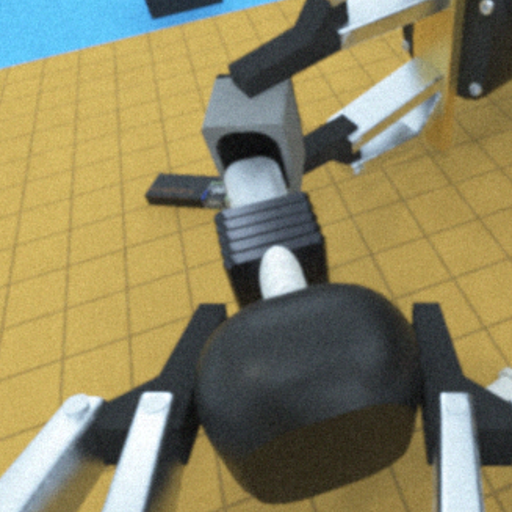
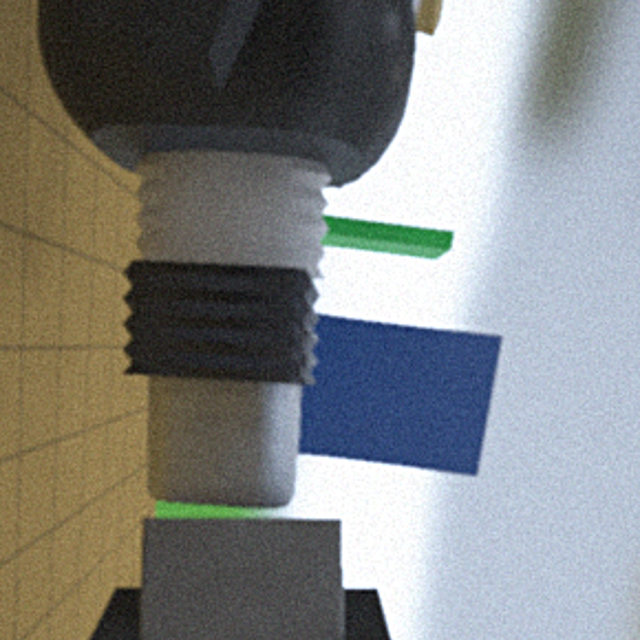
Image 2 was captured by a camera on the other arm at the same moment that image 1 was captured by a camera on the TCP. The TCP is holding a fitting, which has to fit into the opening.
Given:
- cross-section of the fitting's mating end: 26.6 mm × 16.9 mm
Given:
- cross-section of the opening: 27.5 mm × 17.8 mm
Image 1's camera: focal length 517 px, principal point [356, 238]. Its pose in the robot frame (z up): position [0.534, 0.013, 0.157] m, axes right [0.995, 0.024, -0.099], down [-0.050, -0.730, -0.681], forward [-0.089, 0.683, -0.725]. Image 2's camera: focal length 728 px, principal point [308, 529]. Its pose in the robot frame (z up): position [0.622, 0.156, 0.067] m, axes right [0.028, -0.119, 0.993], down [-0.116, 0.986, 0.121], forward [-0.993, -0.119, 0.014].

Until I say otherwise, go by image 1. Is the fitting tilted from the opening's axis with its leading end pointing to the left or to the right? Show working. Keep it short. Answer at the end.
Leading end at [255, 189]
50 mm back along its center line: [292, 318]
If it were straight, that would be at [230, 334]
The difference has a component of 56.9 px to the right
At about 3.92 px/mm, that's 56.9 / 3.92 = 14.5 mm
Its back end leans asin(14.5 / 50) = 17° that way, so its leading end points to the left
Answer: Left
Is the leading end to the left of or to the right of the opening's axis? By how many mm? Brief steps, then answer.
Leading end at [255, 189], opening at [254, 167]
Gap along the axis ≈ 5.2 mm
Pushed straight in, it lands at [257, 177]
Its miss has a component of 5.0 px to the right
Scale that way ≈ 3.2 px/mm
Offset = 5.0 / 3.2 = 1.6 mm
Answer: Right, 1.6 mm
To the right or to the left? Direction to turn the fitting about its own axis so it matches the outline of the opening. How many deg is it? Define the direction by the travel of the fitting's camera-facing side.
Left, 4°
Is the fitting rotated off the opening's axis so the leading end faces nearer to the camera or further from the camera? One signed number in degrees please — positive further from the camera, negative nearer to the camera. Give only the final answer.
10
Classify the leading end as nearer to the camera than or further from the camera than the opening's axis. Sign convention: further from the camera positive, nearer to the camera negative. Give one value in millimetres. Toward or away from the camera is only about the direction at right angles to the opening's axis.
4.5
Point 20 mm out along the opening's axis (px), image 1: [245, 216]
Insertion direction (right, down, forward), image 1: [0.01, -0.81, 0.59]
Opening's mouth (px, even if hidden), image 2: [248, 526]
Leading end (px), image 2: [222, 498]
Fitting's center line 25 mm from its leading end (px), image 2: [226, 359]
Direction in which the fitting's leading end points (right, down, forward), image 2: [-0.06, 0.97, 0.22]
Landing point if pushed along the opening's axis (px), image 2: [222, 526]
